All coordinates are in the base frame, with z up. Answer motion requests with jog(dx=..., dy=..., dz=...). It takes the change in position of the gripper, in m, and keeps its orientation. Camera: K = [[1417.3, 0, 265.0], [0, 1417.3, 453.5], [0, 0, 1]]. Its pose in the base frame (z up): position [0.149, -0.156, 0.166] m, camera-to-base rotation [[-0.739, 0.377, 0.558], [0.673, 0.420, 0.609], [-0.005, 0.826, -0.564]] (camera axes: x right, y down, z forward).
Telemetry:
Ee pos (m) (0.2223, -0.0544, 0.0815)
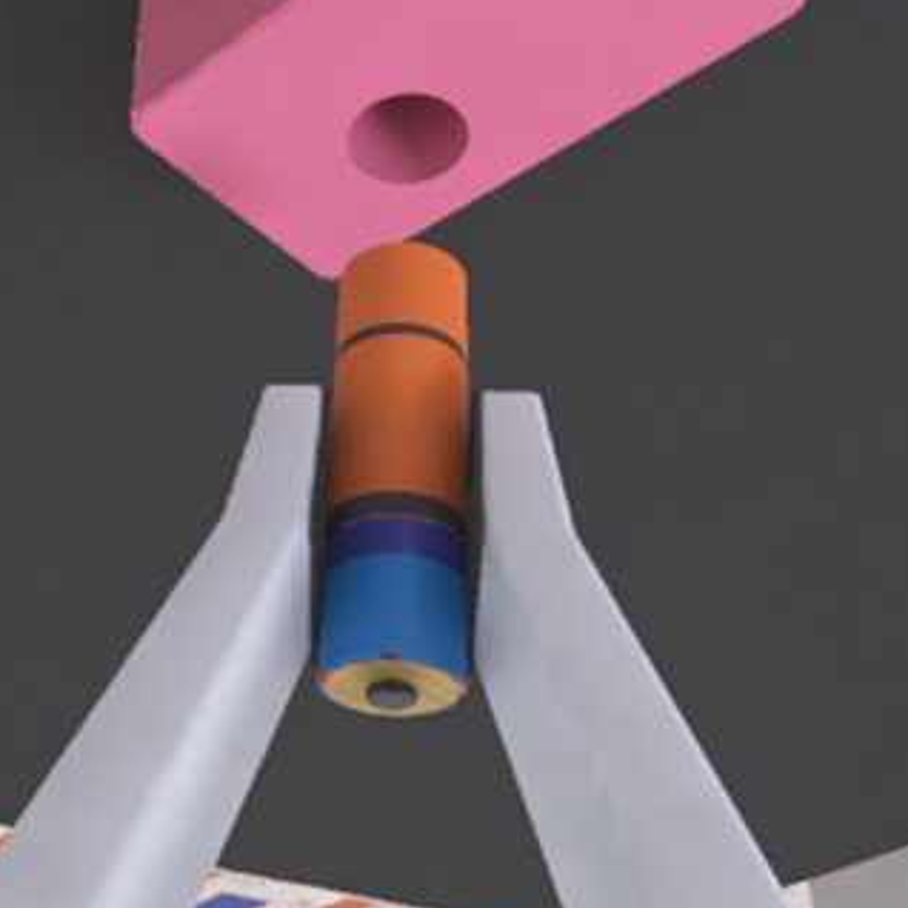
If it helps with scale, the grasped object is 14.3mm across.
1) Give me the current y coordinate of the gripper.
-0.0544

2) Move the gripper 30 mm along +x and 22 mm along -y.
jog(dx=0.0300, dy=-0.0220, dz=0.0000)

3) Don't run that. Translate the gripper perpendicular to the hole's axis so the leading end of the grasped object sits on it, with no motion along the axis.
jog(dx=0.0007, dy=0.0041, dz=0.0000)
